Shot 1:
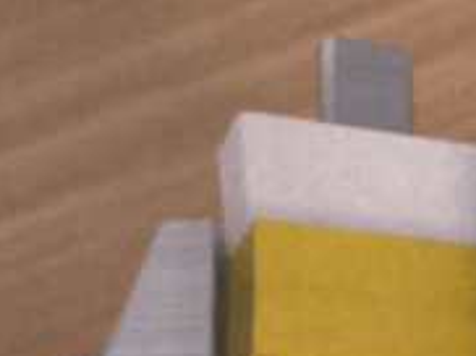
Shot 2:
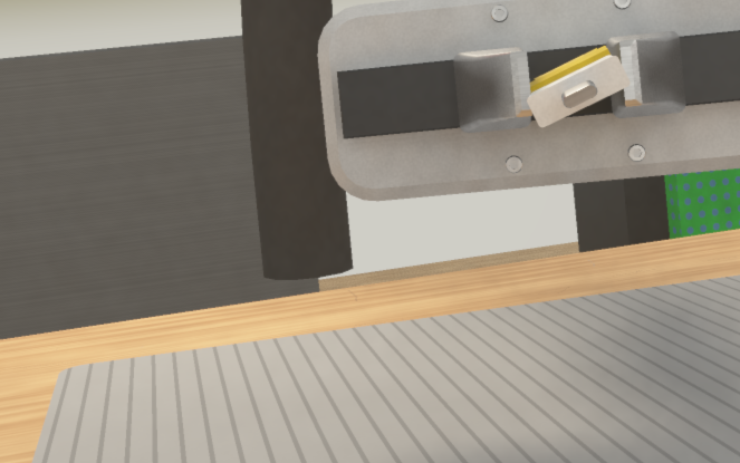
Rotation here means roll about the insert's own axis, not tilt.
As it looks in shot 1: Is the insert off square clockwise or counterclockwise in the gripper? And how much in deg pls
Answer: clockwise, 20.9°
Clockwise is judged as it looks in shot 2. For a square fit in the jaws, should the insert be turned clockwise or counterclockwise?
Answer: clockwise
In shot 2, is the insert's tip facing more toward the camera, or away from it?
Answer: toward
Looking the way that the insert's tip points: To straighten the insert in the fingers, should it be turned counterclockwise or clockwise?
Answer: counterclockwise
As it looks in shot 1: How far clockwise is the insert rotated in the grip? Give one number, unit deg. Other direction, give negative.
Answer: 20.9
